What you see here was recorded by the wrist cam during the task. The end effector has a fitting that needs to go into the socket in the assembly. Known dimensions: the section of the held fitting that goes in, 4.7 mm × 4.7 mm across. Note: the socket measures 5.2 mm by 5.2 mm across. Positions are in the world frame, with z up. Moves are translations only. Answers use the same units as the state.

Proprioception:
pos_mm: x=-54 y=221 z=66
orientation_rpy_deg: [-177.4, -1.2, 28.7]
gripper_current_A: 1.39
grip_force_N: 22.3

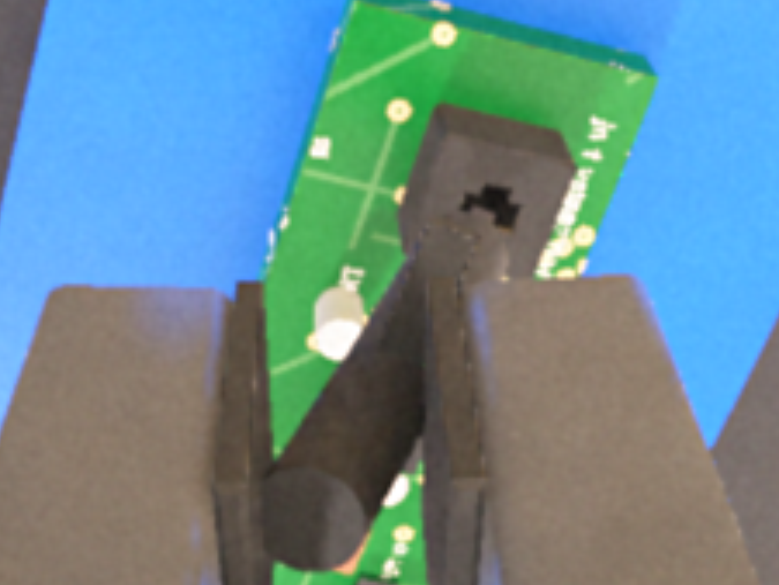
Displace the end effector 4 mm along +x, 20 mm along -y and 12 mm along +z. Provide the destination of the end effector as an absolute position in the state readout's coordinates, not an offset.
x=-50 y=201 z=78
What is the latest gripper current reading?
1.39 A
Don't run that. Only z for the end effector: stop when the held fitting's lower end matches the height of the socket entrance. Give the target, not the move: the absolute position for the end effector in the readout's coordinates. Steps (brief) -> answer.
Now at x=-54 y=221 z=66
Move by x=0 y=0 z=-3
x: -54 + 0 = -54
y: 221 + 0 = 221
z: 66 - 3 = 63
=> x=-54 y=221 z=63
